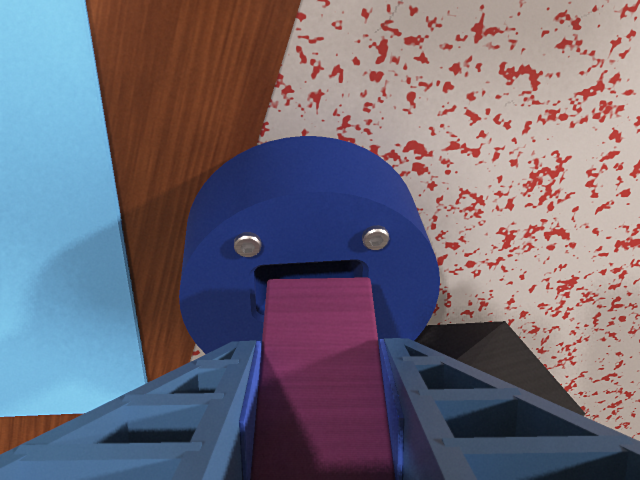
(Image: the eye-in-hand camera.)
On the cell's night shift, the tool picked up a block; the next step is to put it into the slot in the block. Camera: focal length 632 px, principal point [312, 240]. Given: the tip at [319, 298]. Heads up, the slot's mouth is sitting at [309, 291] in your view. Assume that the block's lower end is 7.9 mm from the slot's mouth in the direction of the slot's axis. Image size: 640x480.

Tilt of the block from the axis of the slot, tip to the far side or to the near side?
far side
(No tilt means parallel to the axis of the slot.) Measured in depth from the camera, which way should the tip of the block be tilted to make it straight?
Toward the camera
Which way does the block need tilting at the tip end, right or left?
Left
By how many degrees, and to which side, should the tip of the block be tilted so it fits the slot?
5° to the left
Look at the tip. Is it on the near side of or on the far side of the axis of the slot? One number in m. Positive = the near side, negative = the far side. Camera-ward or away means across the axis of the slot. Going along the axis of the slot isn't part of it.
+0.0047
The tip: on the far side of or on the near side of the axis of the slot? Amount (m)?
0.0047 m to the near side
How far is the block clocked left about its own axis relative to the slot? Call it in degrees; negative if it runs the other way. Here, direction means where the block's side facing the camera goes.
+1
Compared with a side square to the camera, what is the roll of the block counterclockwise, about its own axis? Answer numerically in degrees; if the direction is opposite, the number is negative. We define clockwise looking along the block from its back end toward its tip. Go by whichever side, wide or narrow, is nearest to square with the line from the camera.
0
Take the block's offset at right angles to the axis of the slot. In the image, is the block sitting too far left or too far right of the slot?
Right
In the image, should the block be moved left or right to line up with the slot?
Left
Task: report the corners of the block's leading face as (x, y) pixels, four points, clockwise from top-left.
[270, 279], [367, 278], [365, 317], [273, 318]
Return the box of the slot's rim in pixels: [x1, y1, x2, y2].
[253, 262, 364, 319]
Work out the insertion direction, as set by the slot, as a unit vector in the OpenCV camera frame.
[-0.09, -0.60, 0.79]
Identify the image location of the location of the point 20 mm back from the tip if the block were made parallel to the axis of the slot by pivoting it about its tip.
[329, 367]
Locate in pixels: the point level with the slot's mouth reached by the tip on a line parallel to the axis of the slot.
[315, 275]
